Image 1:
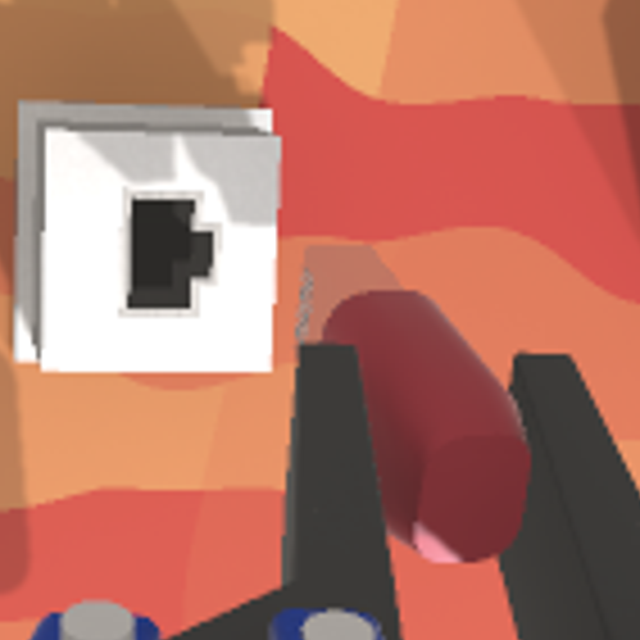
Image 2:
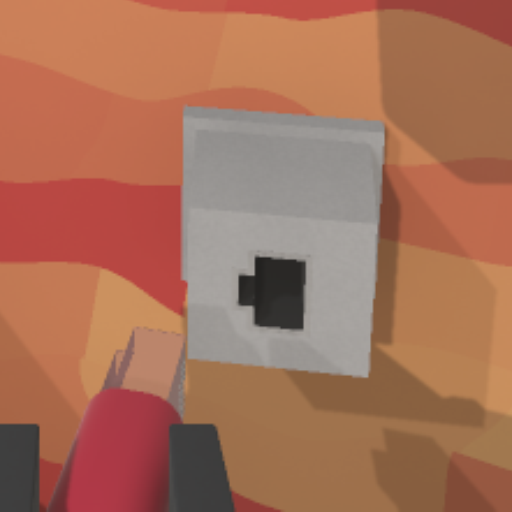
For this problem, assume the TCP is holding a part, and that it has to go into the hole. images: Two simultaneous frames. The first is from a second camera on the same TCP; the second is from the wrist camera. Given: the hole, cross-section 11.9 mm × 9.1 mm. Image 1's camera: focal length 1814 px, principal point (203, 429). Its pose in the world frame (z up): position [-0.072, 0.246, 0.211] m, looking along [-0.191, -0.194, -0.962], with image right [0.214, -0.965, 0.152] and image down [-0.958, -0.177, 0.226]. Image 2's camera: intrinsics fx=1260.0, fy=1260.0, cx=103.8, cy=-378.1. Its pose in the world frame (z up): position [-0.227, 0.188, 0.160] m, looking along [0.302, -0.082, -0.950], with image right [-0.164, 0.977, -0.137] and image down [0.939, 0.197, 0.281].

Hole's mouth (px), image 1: (160, 254)
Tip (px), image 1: (329, 297)
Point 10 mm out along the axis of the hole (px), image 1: (173, 267)
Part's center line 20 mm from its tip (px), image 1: (393, 387)
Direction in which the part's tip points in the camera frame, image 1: [-0.23, -0.47, 0.85]
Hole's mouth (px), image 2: (279, 293)
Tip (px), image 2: (159, 374)
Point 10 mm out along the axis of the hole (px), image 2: (279, 354)
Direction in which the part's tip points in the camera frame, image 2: [0.23, -0.02, 0.97]
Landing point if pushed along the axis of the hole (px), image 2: (170, 272)
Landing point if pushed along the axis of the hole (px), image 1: (296, 273)
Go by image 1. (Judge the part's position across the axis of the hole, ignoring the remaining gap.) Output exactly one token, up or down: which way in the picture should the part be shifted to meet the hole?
up
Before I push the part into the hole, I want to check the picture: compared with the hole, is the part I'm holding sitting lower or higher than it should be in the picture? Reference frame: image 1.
lower
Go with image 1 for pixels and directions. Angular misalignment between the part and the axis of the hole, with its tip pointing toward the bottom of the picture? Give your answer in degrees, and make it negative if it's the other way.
-15
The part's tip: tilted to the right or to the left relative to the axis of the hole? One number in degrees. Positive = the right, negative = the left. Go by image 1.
-5
